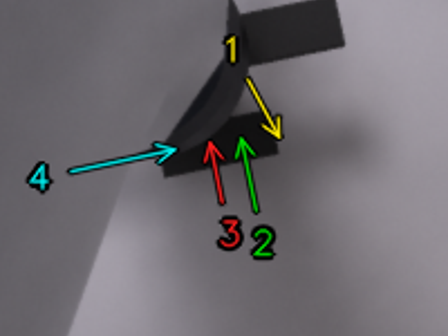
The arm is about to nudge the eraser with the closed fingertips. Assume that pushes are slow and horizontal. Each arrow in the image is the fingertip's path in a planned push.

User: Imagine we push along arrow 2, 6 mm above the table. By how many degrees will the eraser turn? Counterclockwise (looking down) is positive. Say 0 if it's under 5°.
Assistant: 26

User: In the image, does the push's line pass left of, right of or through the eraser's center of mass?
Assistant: Right of it

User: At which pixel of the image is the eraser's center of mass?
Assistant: (218, 143)

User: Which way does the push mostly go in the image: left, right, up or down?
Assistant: up

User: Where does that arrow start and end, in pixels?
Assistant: From (256, 211) to (241, 138)
